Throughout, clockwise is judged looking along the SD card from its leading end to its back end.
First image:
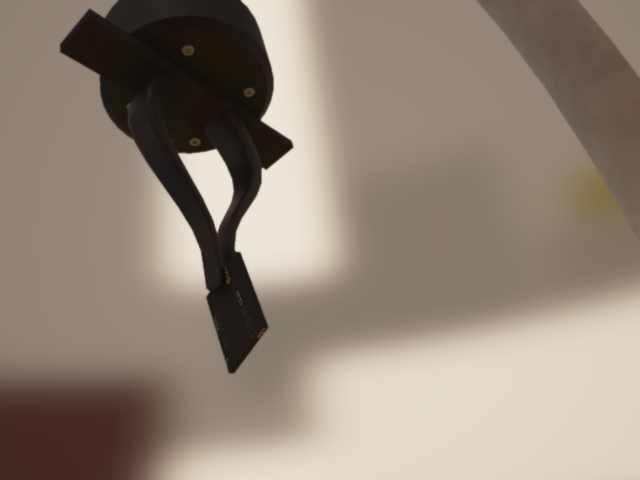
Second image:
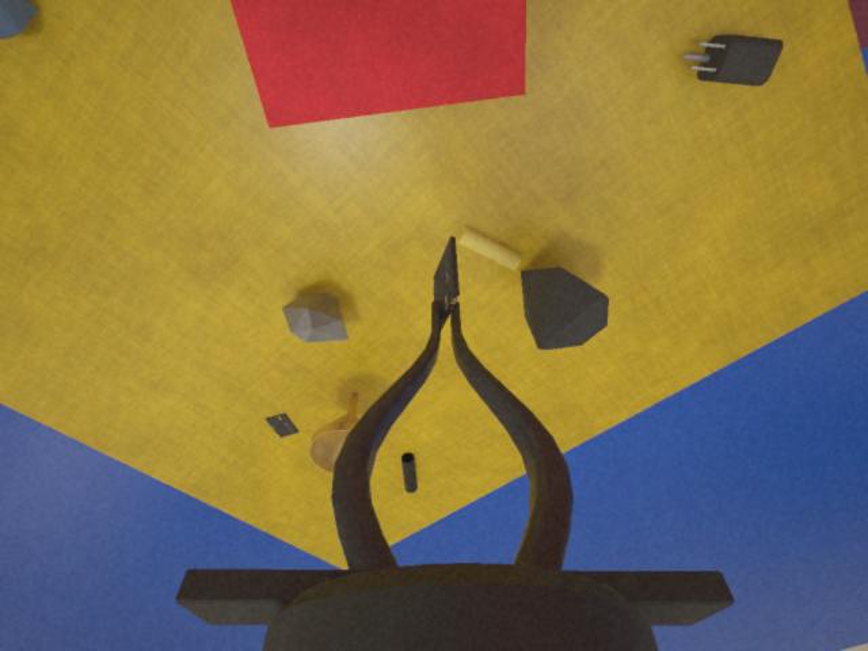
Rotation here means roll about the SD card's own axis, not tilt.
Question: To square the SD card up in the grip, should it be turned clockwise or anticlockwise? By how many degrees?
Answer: Clockwise, 15.3 degrees
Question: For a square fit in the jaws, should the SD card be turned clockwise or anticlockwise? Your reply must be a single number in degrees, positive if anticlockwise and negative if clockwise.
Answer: -15.3
